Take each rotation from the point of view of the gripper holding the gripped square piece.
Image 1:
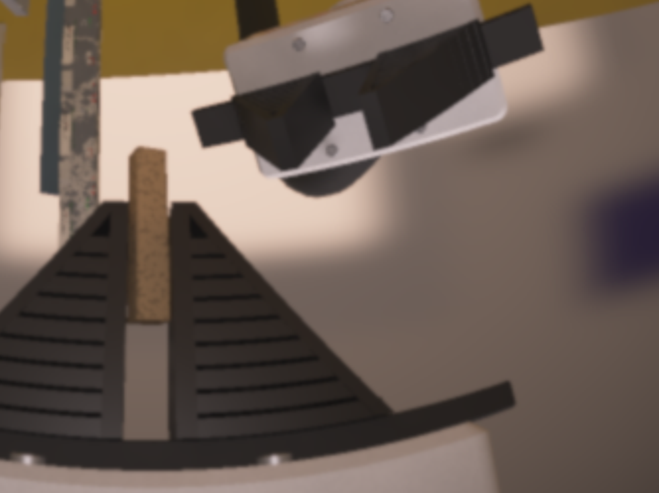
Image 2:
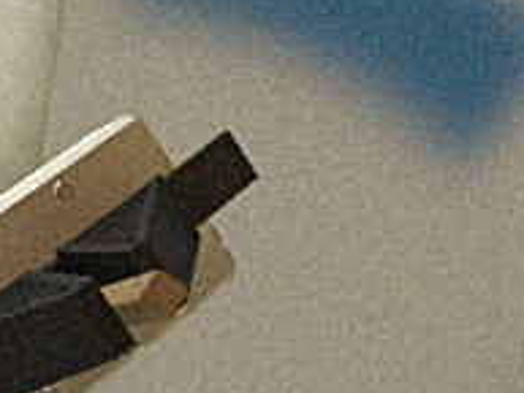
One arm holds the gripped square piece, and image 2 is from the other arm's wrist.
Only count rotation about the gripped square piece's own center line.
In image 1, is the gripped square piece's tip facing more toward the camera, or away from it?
Away
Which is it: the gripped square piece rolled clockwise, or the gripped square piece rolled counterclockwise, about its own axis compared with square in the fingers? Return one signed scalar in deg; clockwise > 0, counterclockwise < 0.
+19.4
